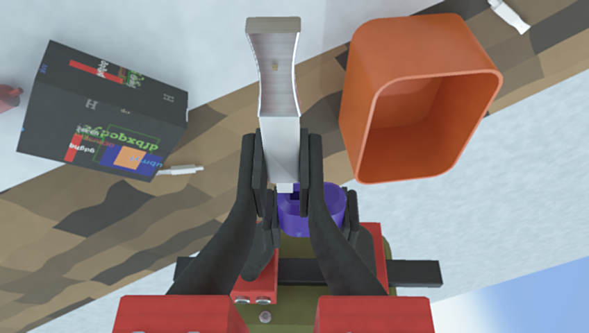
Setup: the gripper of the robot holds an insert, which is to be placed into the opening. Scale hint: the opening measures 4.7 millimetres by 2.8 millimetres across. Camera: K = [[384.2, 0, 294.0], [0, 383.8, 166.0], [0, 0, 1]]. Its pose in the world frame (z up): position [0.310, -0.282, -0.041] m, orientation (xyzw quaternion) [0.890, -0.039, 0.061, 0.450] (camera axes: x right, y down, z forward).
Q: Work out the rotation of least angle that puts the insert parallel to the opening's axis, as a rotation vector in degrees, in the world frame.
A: [-1, 0, -1]
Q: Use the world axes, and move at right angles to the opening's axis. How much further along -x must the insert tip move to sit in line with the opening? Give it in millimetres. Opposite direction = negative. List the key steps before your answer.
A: Move right ≈ 3.5 mm, along [0.99, 0.00, 0.12]
Move to the far side ≈ -0.1 mm, along [0.12, 0.03, -0.99]
x: 3.5 × 0.99 + -0.1 × 0.12 = 3.5 mm
So: -3.5
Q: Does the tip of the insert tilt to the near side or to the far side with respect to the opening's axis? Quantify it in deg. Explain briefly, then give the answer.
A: Tip at (285, 189)
50 mm back along its center line: (273, 31)
If it were straight, that would be at (276, 28)
The difference has a component of 2.5 px to the near side
At about 3.88 px/mm, that's 2.5 / 3.88 = 0.6 mm
Its tail end leans asin(0.6 / 50) = 1° that way, so its tip points to the far side
So: Far side, 1°
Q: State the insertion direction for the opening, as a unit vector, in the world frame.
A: [0.00, -1.00, -0.03]
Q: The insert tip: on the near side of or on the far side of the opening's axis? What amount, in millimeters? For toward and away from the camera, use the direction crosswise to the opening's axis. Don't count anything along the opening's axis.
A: Far side, 0.1 mm
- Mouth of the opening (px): (298, 195)
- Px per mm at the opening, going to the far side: 3.2
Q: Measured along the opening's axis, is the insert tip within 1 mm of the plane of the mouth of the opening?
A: No
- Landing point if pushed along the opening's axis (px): (285, 195)
